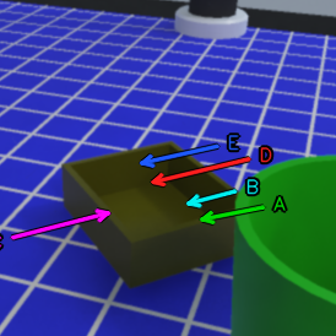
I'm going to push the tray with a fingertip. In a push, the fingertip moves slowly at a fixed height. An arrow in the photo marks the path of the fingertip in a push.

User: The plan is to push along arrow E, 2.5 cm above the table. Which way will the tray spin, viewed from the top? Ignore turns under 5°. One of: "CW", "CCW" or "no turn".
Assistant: CCW
